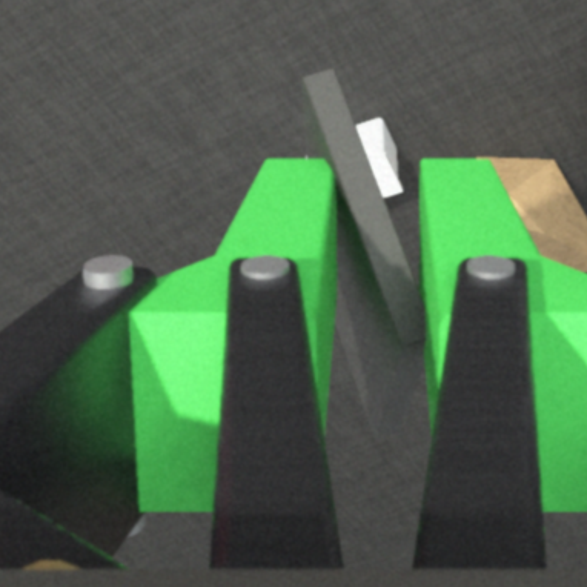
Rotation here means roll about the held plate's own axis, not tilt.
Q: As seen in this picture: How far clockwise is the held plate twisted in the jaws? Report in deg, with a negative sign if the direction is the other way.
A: -20
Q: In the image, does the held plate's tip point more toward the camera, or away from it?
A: away
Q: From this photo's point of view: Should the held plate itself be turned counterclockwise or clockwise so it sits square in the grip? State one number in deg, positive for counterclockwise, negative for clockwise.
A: -20
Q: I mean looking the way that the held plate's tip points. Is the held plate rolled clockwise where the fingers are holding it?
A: no
